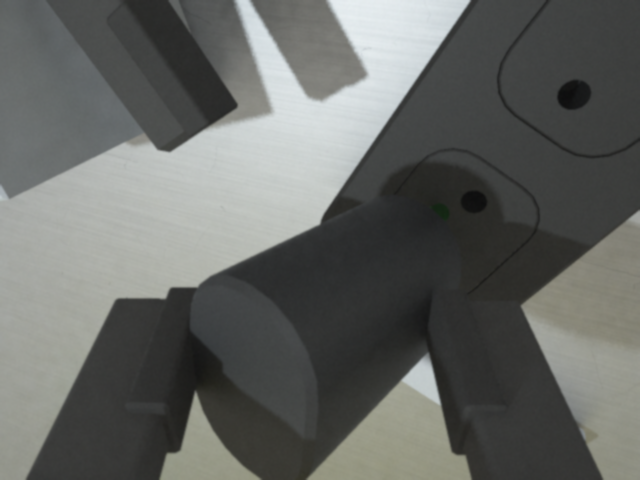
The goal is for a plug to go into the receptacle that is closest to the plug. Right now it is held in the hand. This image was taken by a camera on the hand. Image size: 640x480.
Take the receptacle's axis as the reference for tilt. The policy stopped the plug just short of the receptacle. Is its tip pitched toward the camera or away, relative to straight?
Its tip is pitched away from the camera.
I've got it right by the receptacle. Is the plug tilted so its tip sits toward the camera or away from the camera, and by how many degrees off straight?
Tip away from the camera, 4°
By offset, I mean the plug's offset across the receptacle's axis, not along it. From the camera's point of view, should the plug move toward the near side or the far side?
Toward the near side.
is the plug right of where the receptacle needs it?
no
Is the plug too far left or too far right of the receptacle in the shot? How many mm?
Left, 1.8 mm
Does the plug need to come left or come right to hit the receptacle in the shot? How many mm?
Right, 1.8 mm
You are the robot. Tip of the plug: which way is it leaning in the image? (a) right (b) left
a
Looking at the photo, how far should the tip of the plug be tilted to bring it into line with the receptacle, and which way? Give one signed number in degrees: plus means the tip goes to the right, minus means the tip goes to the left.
-20°
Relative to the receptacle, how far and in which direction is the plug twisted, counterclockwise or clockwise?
It's twisted 28° counterclockwise.
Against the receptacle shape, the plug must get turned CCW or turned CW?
CW
